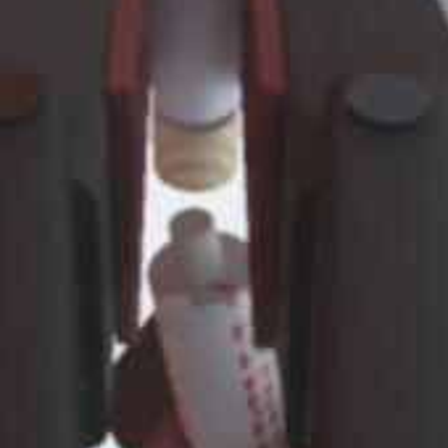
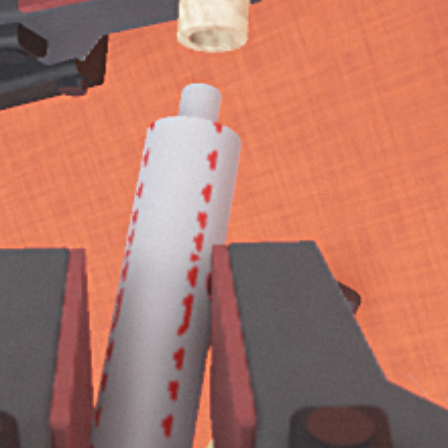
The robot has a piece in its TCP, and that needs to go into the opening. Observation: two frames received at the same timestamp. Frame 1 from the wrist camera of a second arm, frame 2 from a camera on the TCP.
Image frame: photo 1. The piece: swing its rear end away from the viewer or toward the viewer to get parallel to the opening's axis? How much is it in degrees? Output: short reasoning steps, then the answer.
Leading end at (190, 222)
20 mm back along its center line: (225, 377)
If it were straight, that would be at (191, 375)
The difference has a component of 3.5 px toward the viewer
At about 8.02 px/mm, that's 3.5 / 8.02 = 0.4 mm
Its rear end leans asin(0.4 / 20) = 1° that way, so its leading end points away from the viewer
Answer: 1° away
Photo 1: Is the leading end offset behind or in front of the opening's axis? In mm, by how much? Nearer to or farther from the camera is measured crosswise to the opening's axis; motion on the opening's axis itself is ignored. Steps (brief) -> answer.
Photo 1: leading end at (190, 222), opening at (195, 164)
Photo 2: leading end at (202, 92), opening at (212, 38)
Let g be the gap along the axis, d the offset away from photo 1's camera, and s the offset to the right in photo 1
s ≈ -0.4 mm
In photo 1 it looks 5.2 mm out along the axis: 0.76 g - 0.64 d = 5.2
In photo 2 it looks -0.7 mm across the axis (right is positive): 0.88 d - 0.47 s = -0.7
Solving: g = 6.0 mm, d = -1.0 mm
Answer: 1.0 mm in front
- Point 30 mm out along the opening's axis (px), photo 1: (195, 396)
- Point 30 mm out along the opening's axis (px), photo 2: (194, 307)
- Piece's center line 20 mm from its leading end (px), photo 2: (172, 262)
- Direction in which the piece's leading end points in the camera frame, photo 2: [0.19, -0.94, 0.27]
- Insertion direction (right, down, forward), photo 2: [0.08, -0.99, 0.15]
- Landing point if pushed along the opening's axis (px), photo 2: (205, 41)
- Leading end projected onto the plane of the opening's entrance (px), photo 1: (190, 172)
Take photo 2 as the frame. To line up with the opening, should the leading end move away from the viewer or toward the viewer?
Toward
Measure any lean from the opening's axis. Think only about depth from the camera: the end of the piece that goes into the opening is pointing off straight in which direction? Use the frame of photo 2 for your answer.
Away from the camera
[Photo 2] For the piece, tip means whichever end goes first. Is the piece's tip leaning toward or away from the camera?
It's leaning away from the camera.
